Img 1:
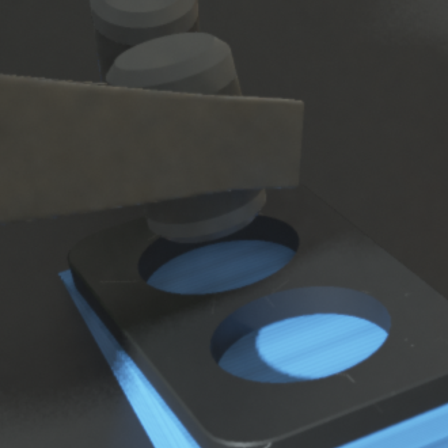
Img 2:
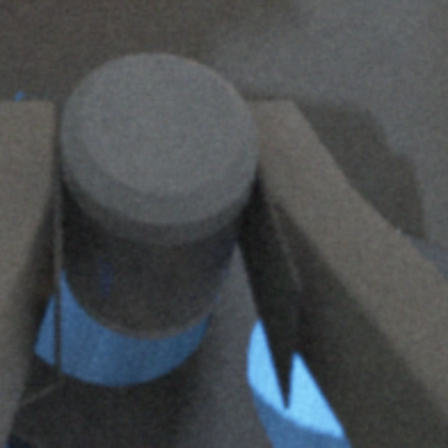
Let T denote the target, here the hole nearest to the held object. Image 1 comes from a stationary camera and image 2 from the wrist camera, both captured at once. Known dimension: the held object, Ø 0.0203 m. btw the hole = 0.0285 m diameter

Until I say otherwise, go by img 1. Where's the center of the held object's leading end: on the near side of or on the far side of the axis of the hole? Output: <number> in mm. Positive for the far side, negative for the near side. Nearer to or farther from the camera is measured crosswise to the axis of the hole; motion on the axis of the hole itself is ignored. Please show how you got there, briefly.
Img 1: leading end at (210, 220), hole at (218, 252)
Img 2: leading end at (142, 262), hole at (108, 269)
Let g be the gap along the axis, d the offset away from img 1's camera, and s the offset to the right in img 1
s ≈ -0.3 mm
In img 1 it looks 5.4 mm out along the axis: 0.89 g + 0.45 d = 5.4
In img 2 it looks 3.8 mm across the axis (right is positive): -0.9 d + 0.43 s = 3.8
Solving: g = 8.3 mm, d = -4.4 mm
Answer: -4.4
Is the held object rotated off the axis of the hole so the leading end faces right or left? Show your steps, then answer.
Leading end at (210, 220)
20 mm back along its center line: (180, 109)
If it were straight, that would be at (187, 110)
The difference has a component of 6.6 px left
At about 6.21 px/mm, that's 6.6 / 6.21 = 1.1 mm
Its back end leans asin(1.1 / 20) = 3° that way, so its leading end points right
Answer: Right
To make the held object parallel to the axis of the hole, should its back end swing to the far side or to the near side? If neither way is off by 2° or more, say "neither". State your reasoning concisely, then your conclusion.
Leading end at (210, 220)
20 mm back along its center line: (180, 109)
If it were straight, that would be at (187, 110)
The difference has a component of 2.6 px to the far side
At about 2.3 px/mm, that's 2.6 / 2.3 = 1.1 mm
Its back end leans asin(1.1 / 20) = 3° that way, so its leading end points to the near side
Answer: Near side
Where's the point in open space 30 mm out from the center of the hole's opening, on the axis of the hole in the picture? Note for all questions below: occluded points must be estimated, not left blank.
(185, 90)
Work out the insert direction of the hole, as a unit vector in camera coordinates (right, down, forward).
[0.14, 0.83, 0.55]
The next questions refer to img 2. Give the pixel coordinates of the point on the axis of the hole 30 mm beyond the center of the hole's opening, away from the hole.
(140, 138)
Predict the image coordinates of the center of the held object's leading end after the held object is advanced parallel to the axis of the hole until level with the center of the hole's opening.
(133, 293)
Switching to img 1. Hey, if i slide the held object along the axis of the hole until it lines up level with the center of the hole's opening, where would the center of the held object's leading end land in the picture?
(219, 264)
